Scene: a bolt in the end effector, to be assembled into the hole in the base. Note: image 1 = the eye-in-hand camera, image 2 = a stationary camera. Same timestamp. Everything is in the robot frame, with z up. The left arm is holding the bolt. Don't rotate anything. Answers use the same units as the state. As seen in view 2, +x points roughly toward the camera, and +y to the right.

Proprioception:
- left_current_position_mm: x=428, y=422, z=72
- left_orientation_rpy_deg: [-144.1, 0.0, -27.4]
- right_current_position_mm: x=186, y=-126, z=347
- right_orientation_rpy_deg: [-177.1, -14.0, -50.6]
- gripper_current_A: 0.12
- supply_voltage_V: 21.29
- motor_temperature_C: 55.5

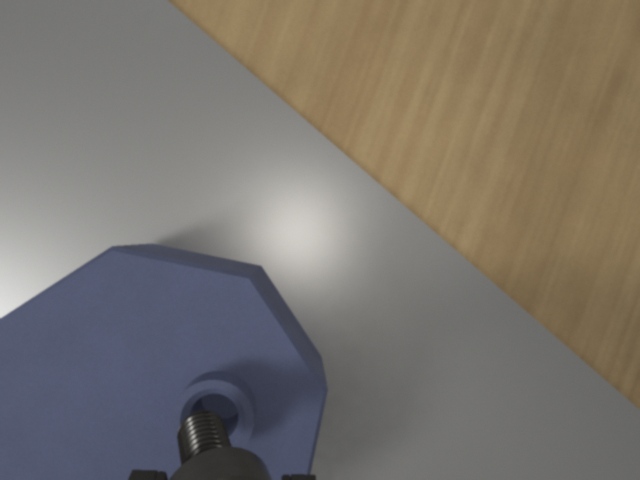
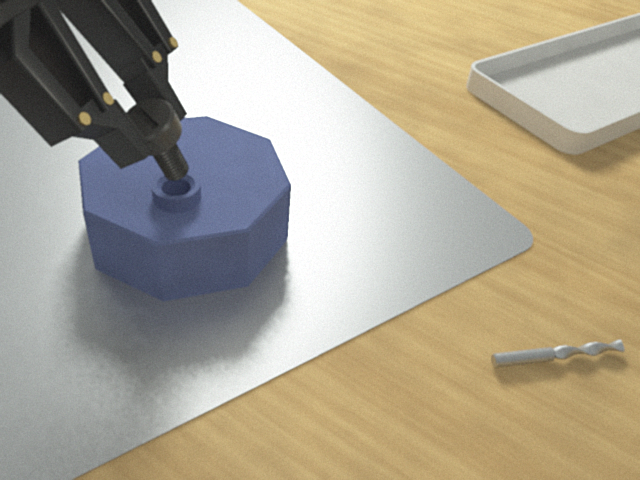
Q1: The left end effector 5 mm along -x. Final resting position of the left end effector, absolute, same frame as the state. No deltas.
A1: x=423, y=422, z=72

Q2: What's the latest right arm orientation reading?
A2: [-177.1, -14.0, -50.6]
